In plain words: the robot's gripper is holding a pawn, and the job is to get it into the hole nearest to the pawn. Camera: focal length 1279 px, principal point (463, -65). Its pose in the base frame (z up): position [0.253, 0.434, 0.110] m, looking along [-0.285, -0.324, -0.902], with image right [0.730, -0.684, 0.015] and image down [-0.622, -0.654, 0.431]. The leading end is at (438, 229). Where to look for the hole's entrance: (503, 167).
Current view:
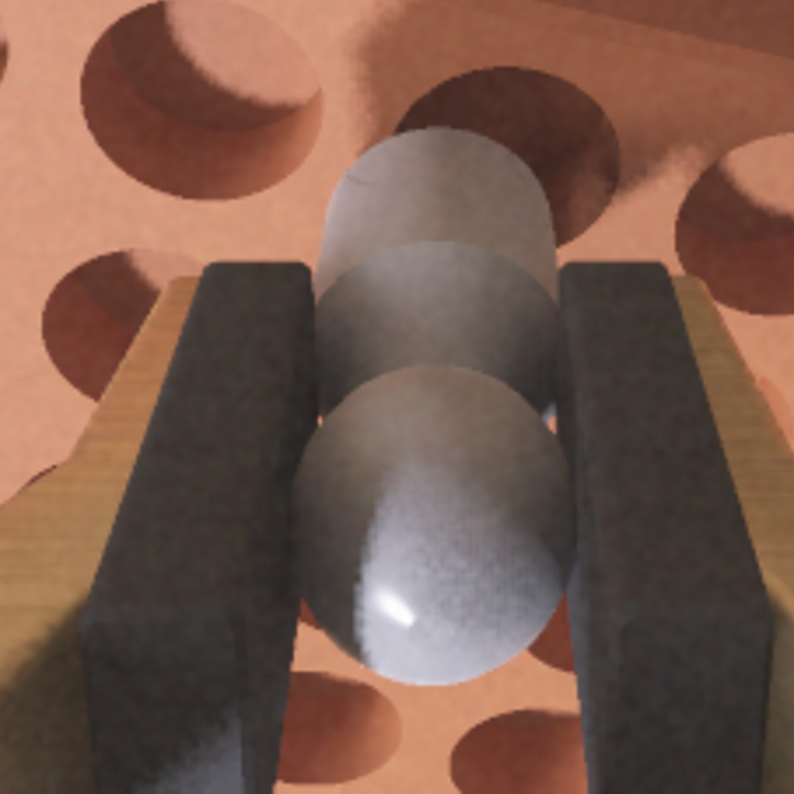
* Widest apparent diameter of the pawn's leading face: 214 px
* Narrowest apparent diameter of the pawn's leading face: 191 px
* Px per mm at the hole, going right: 11.0
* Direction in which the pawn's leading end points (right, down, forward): [-0.01, -0.28, 0.96]
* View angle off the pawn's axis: 29°
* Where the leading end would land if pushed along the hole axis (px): (438, 203)
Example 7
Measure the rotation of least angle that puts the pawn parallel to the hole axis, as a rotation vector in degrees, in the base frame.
[7, -6, 0]
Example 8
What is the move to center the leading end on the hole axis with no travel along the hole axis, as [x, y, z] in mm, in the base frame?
[7.0, -1.2, 0.0]
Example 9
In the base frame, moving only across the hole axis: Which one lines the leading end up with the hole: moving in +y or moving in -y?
-y
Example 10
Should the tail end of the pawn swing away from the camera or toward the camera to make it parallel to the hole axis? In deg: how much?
Away, 9°
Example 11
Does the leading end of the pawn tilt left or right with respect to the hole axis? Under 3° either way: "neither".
neither
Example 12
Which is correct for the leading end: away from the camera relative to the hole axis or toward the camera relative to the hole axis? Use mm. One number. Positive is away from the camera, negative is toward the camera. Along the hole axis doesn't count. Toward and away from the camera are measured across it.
+3.7
